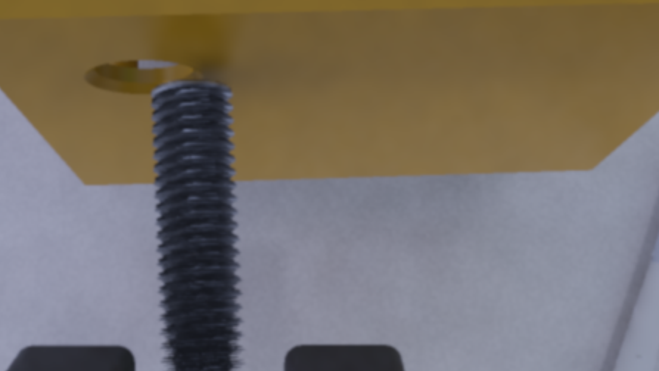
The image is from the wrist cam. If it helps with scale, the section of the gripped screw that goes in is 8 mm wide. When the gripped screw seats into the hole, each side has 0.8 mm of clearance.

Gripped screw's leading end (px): (191, 89)
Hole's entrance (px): (143, 78)
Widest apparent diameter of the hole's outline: 100 px
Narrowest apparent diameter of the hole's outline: 28 px
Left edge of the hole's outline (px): (93, 78)
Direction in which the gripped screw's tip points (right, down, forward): [-0.07, -0.97, 0.22]
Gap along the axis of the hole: 1 mm
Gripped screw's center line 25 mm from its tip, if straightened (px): (194, 352)
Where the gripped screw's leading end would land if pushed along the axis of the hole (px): (191, 75)
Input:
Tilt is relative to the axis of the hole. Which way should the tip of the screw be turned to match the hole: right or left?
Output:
Right
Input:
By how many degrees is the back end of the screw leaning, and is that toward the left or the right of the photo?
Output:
2°, toward the right.
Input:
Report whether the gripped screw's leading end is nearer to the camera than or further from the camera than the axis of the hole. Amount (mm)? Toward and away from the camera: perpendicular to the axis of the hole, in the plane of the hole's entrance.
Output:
Nearer, 1 mm
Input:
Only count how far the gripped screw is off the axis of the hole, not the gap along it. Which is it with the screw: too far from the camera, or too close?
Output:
Too close to the camera, 1 mm.
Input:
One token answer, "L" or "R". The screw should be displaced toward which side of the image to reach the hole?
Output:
L
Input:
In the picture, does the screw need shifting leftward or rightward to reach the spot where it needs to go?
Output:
It needs shifting leftward.
